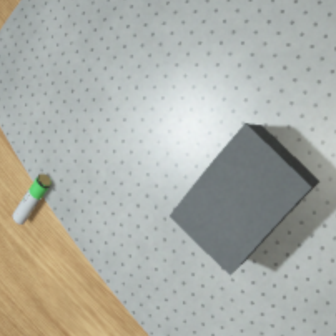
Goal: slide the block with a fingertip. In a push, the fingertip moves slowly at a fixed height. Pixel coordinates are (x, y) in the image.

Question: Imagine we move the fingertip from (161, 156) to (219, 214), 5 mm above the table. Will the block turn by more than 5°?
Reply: Yes.
